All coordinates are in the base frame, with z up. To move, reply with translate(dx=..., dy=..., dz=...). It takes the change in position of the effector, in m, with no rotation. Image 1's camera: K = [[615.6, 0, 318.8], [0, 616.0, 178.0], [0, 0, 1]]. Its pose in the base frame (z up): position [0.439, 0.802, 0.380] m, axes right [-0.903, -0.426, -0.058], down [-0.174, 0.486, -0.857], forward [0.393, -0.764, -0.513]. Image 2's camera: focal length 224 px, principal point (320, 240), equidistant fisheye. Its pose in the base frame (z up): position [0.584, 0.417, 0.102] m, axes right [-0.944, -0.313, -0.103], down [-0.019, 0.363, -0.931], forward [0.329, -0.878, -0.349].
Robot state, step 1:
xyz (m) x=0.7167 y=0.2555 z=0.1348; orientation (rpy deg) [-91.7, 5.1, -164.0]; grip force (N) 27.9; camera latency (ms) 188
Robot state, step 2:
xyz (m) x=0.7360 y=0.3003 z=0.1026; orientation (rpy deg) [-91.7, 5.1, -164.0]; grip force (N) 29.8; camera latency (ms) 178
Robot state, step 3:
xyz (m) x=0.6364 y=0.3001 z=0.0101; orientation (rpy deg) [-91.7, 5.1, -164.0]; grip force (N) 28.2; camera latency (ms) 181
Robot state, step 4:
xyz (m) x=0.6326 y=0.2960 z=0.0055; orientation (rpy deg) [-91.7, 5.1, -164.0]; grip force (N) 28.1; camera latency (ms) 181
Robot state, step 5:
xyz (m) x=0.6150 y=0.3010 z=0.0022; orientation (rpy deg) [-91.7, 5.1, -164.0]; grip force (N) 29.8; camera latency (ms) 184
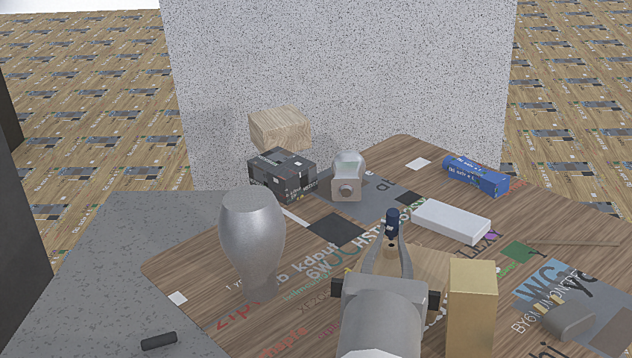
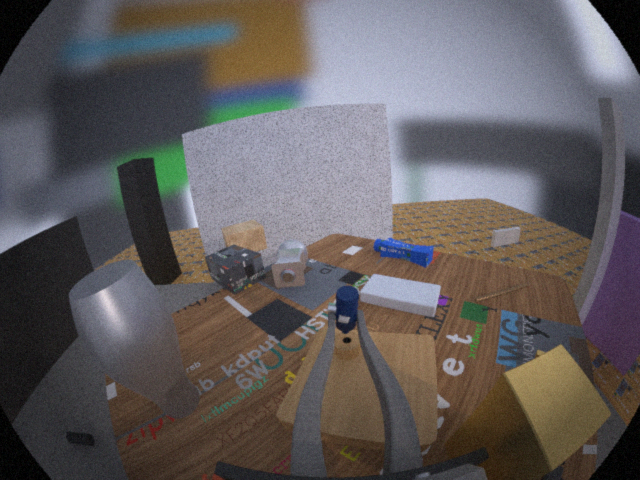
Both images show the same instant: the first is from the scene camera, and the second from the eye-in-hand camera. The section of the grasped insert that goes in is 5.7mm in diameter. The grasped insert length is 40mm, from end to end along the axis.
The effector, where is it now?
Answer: x=0.6150 y=0.3010 z=0.0022
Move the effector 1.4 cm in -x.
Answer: translate(dx=-0.0140, dy=0.0000, dz=0.0000)
